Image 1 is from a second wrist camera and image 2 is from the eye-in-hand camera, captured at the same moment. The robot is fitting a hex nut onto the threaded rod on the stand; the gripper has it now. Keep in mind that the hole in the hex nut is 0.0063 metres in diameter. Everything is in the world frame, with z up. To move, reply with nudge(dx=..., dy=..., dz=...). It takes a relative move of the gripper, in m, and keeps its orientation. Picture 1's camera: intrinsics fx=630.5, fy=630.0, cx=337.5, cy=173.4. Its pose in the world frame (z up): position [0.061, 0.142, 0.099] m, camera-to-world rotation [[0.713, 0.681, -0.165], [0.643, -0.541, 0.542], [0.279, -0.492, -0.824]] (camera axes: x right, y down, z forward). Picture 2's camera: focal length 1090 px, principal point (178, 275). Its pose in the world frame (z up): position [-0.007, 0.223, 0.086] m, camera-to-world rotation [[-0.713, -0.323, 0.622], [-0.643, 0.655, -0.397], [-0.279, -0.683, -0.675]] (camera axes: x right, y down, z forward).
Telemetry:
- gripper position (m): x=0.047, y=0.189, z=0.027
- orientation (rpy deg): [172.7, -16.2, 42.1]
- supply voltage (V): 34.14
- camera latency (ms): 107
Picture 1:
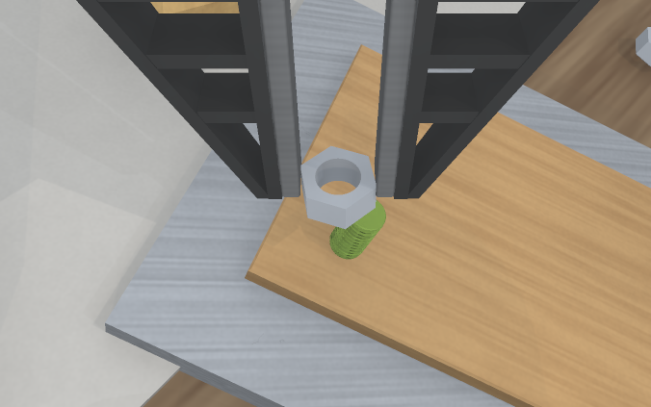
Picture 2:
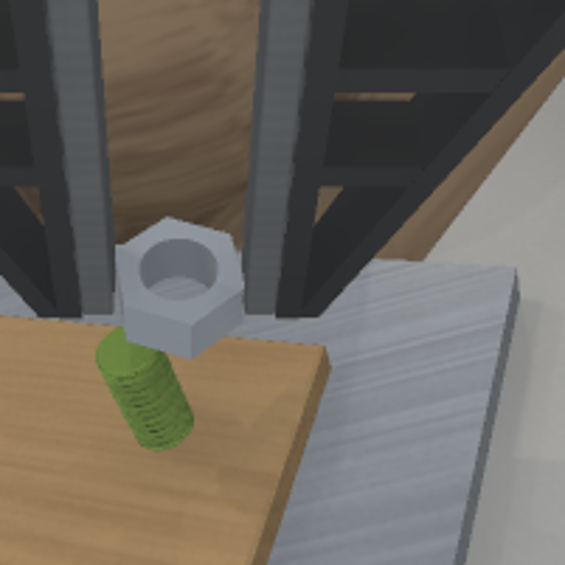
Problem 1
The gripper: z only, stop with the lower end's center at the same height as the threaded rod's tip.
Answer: nudge(dx=0.000, dy=0.000, dz=-0.003)

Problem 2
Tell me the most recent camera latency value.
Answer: 107 ms
